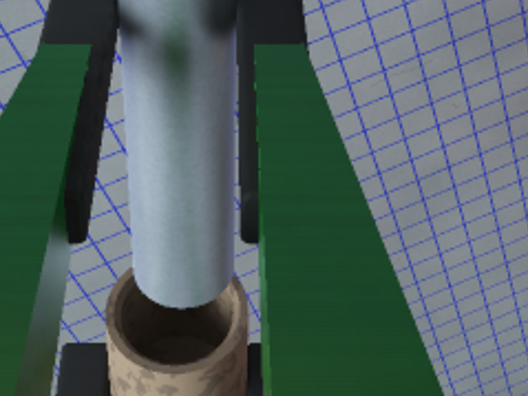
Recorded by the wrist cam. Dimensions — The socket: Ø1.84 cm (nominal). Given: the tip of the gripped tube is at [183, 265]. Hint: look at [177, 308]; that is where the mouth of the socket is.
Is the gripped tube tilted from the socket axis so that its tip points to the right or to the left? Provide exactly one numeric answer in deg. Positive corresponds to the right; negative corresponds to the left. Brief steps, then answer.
Tip at [183, 265]
30 mm back along its center line: [180, 119]
If it were straight, that would be at [180, 119]
The difference has a component of 0.0 px to the left
At about 6.9 px/mm, that's 0.0 / 6.9 = 0.0 mm
Its tail end leans asin(0.0 / 30) = 0° that way
Final answer: 0

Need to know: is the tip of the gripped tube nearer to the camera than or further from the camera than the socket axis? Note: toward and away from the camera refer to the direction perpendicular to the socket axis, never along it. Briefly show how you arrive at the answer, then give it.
Tip at [183, 265], socket at [177, 308]
Gap along the axis ≈ 9.1 mm
Pushed straight in, it lands at [184, 304]
Its miss has a component of 4.0 px further from the camera
Scale that way ≈ 5.25 px/mm
Offset = 4.0 / 5.25 = 0.8 mm
Final answer: further

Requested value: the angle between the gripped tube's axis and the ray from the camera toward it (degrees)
41 deg
